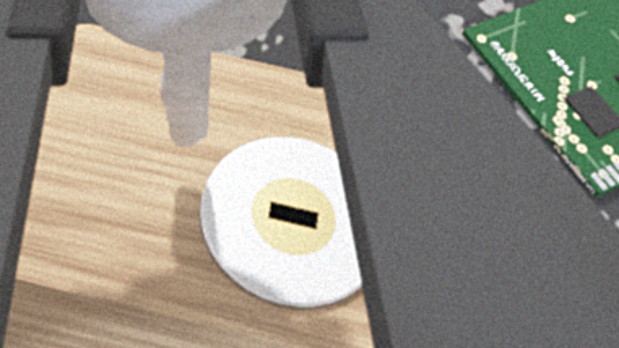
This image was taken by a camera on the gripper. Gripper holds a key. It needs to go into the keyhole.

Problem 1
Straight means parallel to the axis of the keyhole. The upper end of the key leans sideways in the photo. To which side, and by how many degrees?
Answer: Left, 5°
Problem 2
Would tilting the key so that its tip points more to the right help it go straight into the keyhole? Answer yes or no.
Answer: no
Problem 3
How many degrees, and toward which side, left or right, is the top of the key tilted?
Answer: 5 degrees, left
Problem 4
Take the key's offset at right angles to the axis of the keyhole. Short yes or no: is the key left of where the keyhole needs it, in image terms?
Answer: Yes
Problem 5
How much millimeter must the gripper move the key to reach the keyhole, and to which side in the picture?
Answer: 18.8 mm to the right
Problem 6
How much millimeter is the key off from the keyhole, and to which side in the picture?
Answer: 18.8 mm to the left
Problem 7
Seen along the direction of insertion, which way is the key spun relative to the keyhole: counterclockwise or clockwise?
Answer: It's spun counterclockwise.
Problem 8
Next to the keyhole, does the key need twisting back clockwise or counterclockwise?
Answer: clockwise
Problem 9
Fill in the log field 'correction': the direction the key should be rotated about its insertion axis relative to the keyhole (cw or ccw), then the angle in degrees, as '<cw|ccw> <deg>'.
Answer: cw 11
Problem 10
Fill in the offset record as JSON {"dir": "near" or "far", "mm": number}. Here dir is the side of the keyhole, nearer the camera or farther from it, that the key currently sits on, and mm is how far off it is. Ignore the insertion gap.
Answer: {"dir": "far", "mm": 3.7}
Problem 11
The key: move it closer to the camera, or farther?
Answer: Closer
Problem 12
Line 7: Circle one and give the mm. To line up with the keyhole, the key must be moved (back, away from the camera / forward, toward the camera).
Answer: Forward, toward the camera, 3.7 mm
